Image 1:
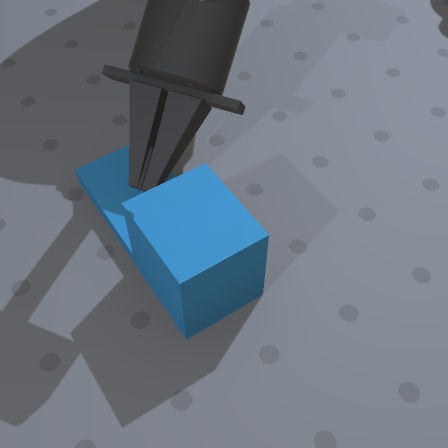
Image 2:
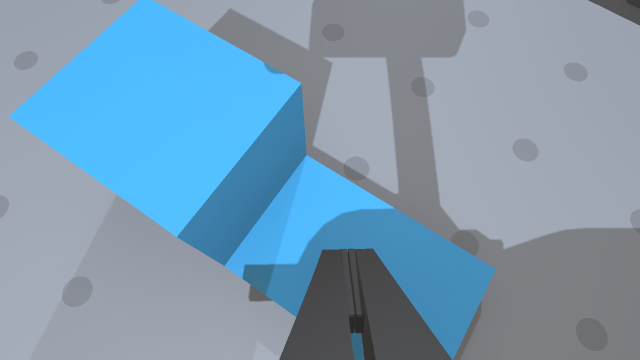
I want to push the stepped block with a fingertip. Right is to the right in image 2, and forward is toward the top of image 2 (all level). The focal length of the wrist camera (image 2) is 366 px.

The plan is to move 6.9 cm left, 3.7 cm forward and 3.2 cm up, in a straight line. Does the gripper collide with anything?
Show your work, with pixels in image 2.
Path of the gripper's tip: (347, 256) to (116, 111)
Height above the table: 1.8 cm to 4.9 cm
After 3.0 cm, a finger hits the stepped block at (246, 202).
Answer: Yes.

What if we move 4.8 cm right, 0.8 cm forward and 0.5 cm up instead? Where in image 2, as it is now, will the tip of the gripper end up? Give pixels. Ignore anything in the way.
(492, 229)
